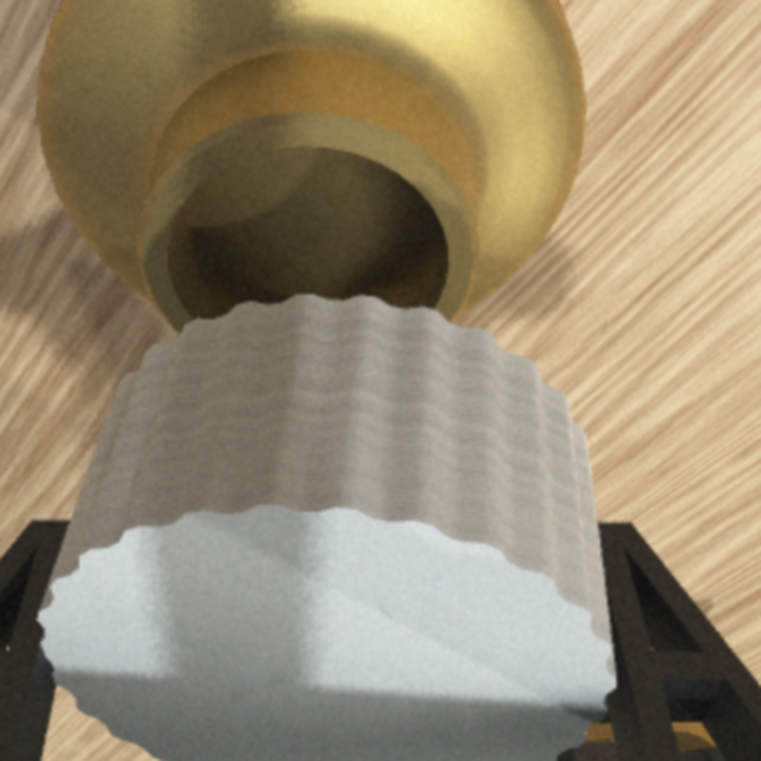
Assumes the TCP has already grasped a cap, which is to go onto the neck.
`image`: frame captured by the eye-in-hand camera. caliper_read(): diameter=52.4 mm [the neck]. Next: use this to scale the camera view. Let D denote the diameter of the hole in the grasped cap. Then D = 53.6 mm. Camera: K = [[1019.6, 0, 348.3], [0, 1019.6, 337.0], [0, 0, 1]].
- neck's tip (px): [308, 267]
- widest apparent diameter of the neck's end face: 330 px
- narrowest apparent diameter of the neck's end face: 258 px
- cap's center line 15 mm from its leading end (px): [333, 583]
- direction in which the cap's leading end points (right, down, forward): [0.08, -0.68, 0.73]
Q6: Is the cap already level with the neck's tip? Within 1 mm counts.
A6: no
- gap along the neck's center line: 43.1 mm
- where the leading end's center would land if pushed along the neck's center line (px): [343, 256]
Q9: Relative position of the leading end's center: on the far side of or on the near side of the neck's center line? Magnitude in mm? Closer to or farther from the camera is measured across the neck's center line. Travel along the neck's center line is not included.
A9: near side, 2.3 mm
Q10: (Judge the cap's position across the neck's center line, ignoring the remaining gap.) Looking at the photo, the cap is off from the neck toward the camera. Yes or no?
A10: Yes
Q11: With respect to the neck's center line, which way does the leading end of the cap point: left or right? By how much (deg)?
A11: right, 5 deg
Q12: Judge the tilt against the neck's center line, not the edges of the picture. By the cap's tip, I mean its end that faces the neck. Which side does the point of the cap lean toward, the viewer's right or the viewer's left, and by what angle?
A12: The viewer's right, 5°
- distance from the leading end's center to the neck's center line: 5.8 mm
